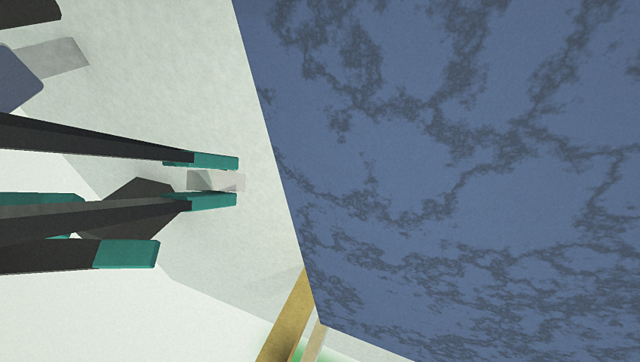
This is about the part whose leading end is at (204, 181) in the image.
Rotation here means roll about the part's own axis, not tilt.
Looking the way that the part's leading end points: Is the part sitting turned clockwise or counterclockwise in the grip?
Clockwise

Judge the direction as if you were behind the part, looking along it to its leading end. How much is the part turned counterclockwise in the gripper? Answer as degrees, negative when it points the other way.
-5
